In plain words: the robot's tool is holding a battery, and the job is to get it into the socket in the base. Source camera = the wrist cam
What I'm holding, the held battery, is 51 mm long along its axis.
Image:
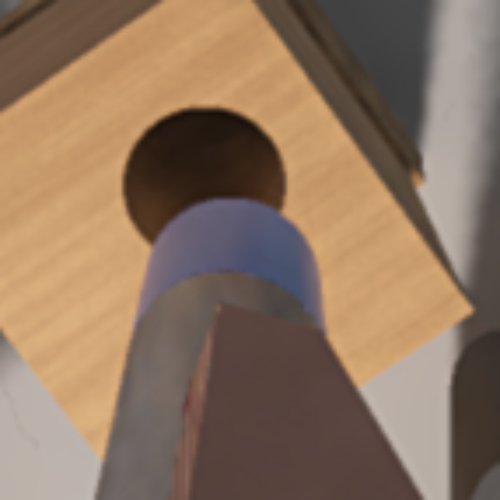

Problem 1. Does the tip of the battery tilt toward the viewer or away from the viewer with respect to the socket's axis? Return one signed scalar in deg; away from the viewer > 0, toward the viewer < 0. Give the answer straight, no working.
5
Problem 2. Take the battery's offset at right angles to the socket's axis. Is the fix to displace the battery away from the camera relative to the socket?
No
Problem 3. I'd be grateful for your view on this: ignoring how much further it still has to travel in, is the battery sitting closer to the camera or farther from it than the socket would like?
farther
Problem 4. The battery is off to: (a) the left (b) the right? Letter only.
b
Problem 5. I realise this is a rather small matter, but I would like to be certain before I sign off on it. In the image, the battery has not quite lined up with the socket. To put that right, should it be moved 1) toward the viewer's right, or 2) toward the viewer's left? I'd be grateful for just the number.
2
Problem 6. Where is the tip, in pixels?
(232, 283)
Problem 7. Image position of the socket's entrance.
(204, 185)
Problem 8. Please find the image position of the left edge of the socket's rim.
(122, 194)
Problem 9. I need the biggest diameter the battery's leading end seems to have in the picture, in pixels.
177
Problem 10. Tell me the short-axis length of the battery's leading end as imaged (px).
171
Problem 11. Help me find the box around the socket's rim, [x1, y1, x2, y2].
[122, 105, 286, 264]
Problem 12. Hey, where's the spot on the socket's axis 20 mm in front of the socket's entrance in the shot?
(212, 278)
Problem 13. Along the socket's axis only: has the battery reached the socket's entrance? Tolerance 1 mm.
No
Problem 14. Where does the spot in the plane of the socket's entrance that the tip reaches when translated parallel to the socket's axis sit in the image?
(222, 194)
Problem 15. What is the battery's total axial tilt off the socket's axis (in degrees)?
6
